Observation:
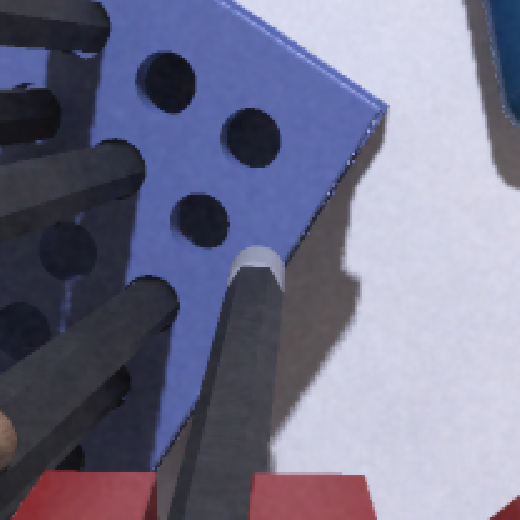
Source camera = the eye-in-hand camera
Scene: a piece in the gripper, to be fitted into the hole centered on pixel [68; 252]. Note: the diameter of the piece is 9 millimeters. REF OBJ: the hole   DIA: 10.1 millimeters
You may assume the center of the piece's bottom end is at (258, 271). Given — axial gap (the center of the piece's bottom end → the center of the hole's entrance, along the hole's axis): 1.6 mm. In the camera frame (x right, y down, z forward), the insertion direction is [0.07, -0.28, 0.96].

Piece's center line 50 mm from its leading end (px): (243, 356)
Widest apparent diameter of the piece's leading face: 42 px
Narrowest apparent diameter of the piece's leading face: 41 px
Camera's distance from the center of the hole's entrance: 24.1 cm
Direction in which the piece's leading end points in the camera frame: [-0.01, -0.37, 0.93]
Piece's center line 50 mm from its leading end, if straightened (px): (211, 323)
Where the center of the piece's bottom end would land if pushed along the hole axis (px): (259, 270)

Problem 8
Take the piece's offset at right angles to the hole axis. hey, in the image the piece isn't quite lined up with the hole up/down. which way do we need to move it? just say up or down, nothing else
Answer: up

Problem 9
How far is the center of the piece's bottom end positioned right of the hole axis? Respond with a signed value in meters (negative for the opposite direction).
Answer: +0.0325

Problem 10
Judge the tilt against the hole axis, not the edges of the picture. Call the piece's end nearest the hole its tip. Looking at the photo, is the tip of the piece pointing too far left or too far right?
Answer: It's pointing too far left.

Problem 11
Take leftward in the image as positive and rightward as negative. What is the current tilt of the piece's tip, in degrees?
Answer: 5°

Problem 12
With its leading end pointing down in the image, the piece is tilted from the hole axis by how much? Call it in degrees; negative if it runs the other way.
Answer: -5

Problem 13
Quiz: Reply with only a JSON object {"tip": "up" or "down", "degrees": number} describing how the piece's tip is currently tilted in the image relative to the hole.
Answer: {"tip": "up", "degrees": 5}
